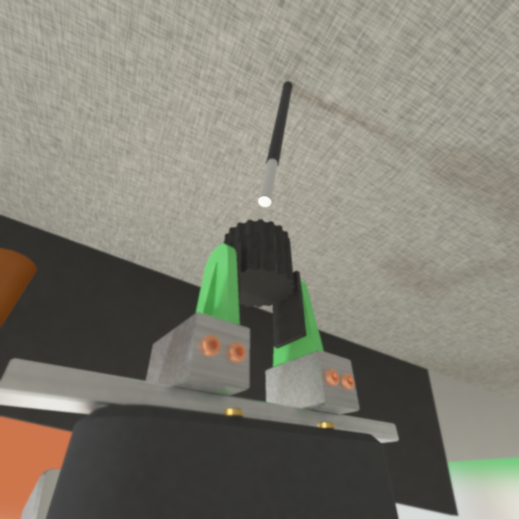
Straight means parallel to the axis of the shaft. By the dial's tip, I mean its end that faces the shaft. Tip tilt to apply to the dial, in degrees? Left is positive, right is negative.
-9°
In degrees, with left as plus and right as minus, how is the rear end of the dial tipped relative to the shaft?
-9°
